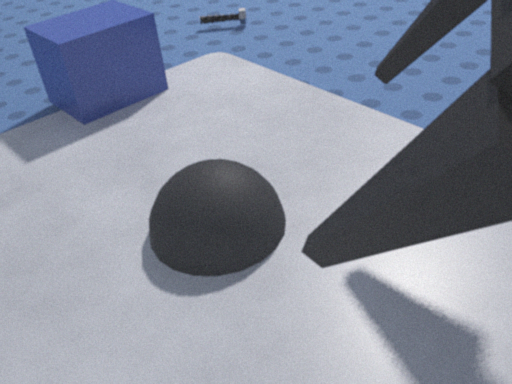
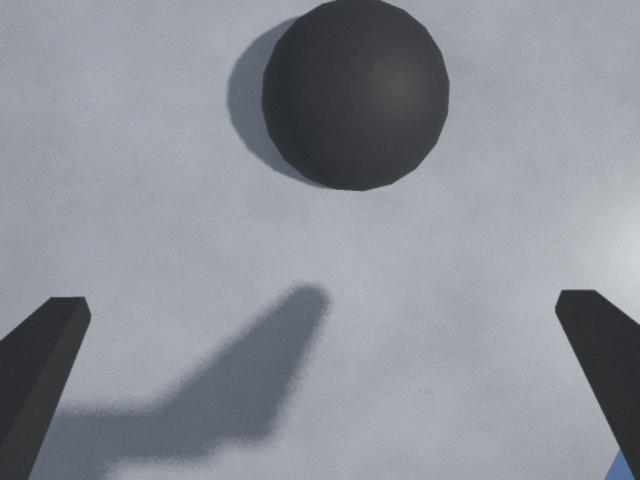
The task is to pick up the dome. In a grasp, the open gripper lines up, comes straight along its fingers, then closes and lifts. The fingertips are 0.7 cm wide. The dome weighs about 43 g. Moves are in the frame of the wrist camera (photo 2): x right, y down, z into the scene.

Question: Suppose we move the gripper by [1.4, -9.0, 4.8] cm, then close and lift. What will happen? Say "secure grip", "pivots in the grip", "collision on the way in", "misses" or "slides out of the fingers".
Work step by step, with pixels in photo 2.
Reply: Open fingertips: [201, 1] and [534, 1]
Their height above the table: 1.8 cm
Way in: clear.
The fingers overlap it by 1.9 cm from their tips.
They meet a corner or a slope.
That's too steep for friction to hold.
Answer: slides out of the fingers

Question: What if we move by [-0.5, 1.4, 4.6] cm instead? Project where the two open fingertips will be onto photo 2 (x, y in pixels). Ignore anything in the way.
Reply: [138, 333] and [477, 328]

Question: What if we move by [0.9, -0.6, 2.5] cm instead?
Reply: [163, 272] and [551, 267]
